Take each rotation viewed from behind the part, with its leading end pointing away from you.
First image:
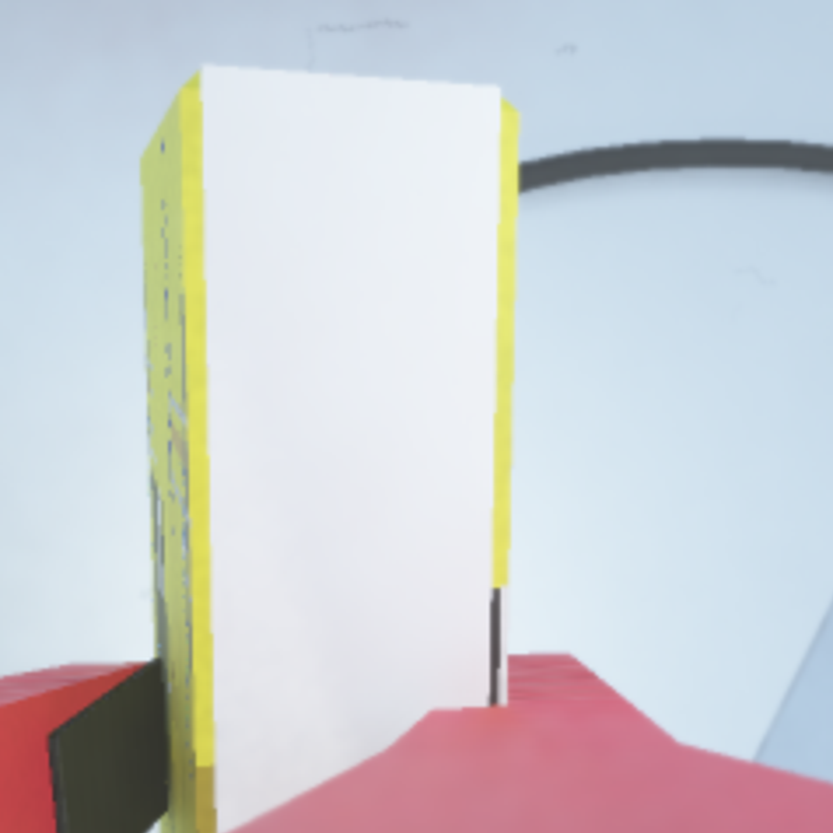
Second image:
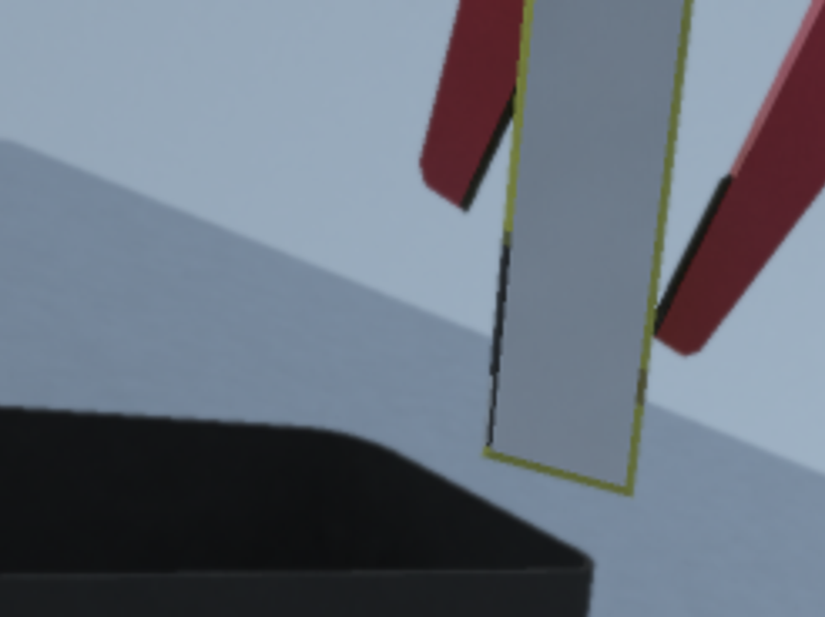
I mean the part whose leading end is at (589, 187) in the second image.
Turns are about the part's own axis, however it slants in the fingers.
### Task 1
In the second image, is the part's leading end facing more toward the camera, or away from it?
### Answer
toward

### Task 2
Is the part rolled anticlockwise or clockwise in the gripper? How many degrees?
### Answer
clockwise, 17.9 deg

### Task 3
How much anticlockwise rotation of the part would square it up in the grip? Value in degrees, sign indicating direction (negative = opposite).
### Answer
17.9
